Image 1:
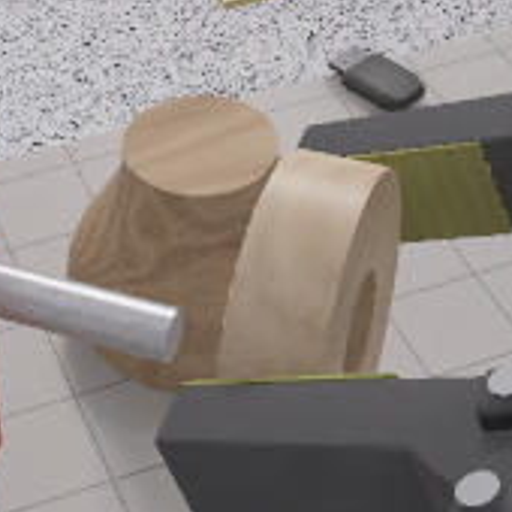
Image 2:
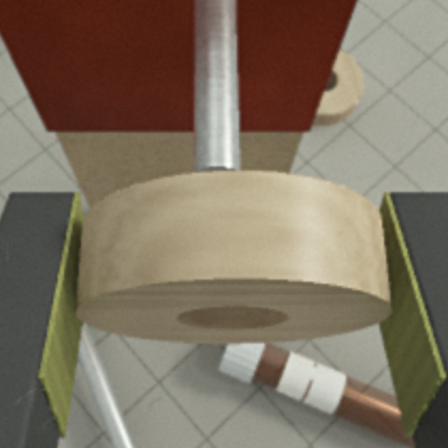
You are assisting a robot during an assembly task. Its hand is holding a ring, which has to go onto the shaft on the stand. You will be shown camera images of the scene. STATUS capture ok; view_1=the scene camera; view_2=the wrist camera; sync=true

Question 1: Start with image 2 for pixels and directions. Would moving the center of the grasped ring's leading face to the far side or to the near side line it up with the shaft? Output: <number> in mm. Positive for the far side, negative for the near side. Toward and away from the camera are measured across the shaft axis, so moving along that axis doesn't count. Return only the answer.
8.4

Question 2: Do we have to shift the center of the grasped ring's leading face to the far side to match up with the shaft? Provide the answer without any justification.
Yes

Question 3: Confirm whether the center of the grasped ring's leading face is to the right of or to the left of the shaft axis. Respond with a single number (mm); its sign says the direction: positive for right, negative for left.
1.8
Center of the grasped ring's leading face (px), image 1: [266, 306]
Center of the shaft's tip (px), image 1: [174, 336]
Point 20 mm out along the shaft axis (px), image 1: [314, 373]
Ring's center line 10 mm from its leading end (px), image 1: [339, 324]
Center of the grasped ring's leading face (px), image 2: [230, 231]
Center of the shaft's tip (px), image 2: [217, 175]
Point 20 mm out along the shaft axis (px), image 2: [218, 294]
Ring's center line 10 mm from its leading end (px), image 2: [231, 298]
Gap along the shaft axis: 12.6 mm
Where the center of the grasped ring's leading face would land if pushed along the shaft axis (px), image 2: [228, 153]
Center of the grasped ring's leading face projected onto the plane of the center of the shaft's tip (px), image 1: [176, 284]

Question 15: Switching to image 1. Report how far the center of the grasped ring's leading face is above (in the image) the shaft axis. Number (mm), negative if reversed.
6.8

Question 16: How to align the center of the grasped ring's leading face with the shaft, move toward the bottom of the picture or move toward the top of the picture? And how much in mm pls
Down, 6.8 mm
